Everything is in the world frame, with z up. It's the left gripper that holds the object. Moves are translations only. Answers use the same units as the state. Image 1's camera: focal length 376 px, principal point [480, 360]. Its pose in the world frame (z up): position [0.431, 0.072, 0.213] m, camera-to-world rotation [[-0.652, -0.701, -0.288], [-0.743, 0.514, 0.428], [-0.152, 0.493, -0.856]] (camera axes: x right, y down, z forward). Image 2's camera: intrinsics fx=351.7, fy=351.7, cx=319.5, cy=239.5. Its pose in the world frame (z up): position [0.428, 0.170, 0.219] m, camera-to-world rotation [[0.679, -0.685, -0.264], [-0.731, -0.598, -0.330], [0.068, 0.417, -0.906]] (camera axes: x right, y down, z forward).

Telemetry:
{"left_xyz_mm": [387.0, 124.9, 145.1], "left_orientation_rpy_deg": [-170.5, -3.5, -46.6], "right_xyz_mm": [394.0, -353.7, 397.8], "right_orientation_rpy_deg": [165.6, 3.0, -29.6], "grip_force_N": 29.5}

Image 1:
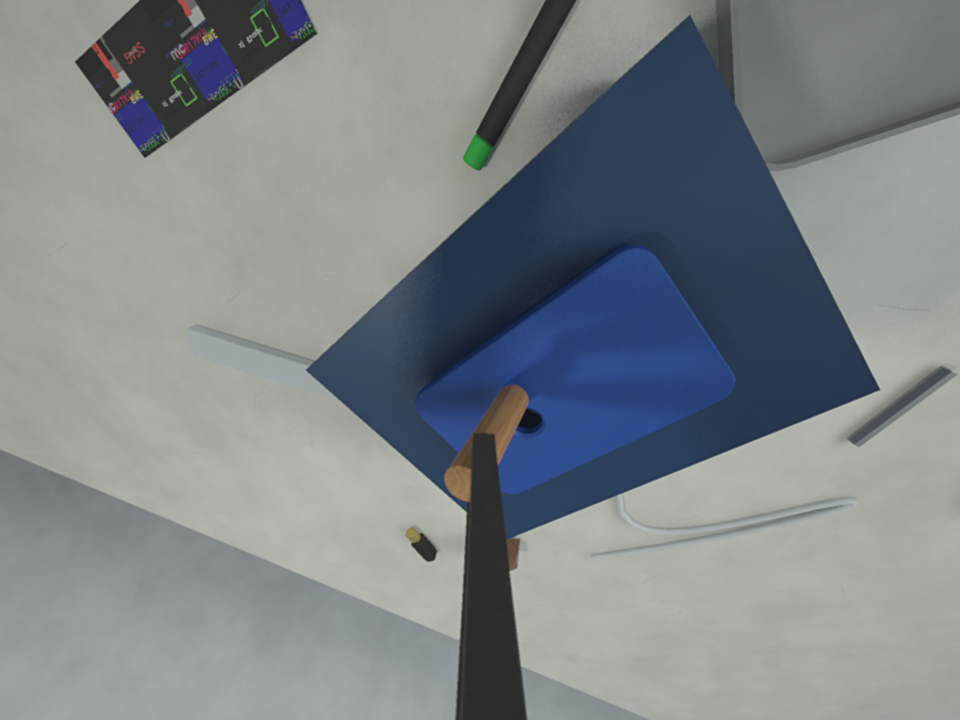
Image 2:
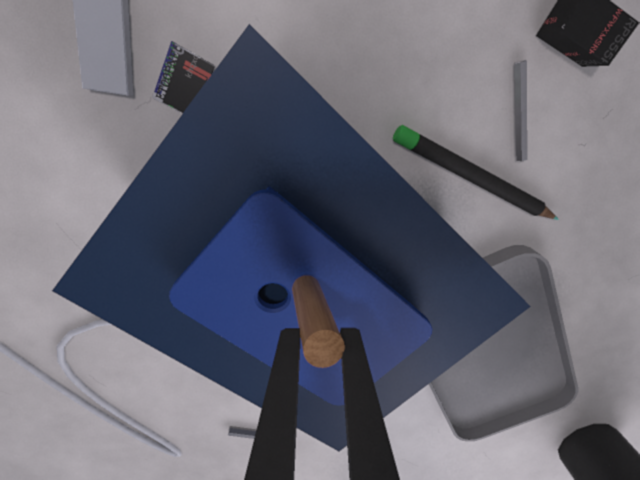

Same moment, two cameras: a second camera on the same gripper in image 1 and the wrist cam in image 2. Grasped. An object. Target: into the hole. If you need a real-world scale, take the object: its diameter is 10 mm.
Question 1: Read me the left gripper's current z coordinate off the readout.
145.1
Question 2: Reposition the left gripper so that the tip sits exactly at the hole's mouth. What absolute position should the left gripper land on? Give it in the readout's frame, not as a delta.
[374.3, 129.9, 141.2]
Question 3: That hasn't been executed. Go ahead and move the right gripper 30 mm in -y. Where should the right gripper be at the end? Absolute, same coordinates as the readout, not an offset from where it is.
[394.0, -383.7, 397.8]
